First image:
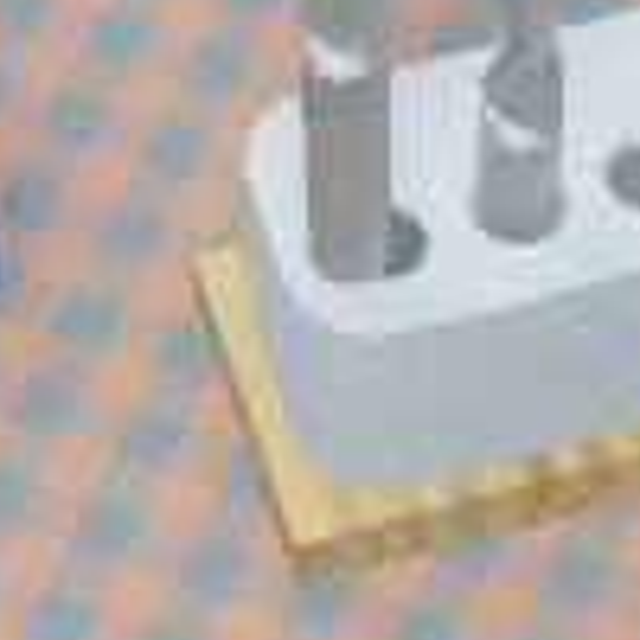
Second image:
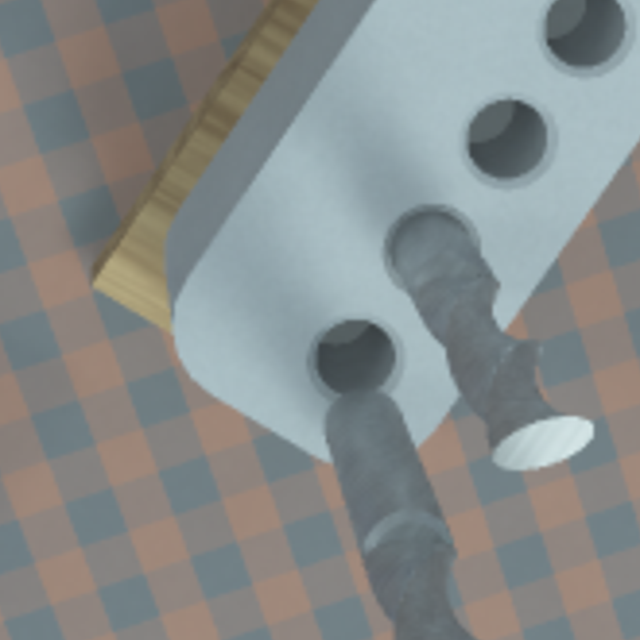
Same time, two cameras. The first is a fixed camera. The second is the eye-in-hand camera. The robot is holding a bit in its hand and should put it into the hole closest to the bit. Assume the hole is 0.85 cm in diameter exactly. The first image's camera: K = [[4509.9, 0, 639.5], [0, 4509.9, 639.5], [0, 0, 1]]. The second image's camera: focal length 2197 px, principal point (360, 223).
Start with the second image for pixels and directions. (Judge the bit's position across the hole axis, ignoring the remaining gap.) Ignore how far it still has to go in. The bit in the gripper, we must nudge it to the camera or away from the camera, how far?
To the camera, 5.5 mm.
